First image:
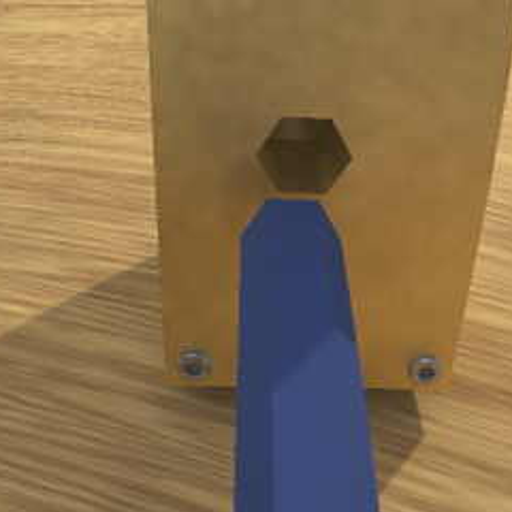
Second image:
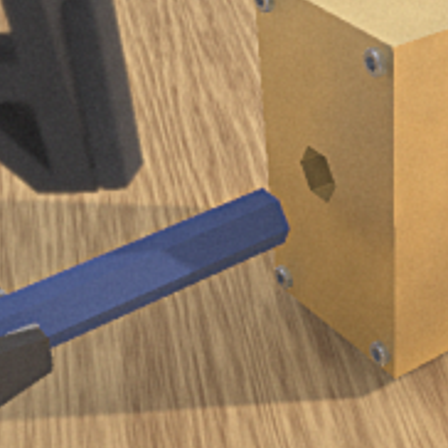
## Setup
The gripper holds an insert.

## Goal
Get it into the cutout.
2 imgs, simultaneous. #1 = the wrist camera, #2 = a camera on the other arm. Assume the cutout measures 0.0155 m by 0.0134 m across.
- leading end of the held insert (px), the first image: (290, 236)
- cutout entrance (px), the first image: (304, 156)
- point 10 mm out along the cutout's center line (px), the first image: (309, 180)
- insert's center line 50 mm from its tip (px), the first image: (305, 476)
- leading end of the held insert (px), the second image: (273, 215)
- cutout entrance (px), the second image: (317, 174)
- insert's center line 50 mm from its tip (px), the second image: (89, 295)
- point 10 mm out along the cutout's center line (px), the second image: (284, 187)
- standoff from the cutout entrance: 12 mm
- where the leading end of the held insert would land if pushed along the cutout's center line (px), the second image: (313, 199)
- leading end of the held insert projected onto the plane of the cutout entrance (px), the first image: (285, 203)
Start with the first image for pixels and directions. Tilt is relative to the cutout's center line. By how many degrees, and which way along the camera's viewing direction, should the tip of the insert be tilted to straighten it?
3° away from the camera
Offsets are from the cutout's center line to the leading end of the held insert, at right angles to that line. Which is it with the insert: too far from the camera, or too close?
Too far from the camera, 8 mm.
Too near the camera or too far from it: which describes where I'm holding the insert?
Too far from it.
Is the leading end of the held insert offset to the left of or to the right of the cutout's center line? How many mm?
left, 4 mm
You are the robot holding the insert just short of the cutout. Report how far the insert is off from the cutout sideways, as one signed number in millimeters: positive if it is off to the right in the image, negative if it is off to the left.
-4 mm
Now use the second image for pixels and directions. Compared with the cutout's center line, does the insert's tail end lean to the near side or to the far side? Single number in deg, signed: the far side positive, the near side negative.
+3
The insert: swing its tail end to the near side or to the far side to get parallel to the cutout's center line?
near side
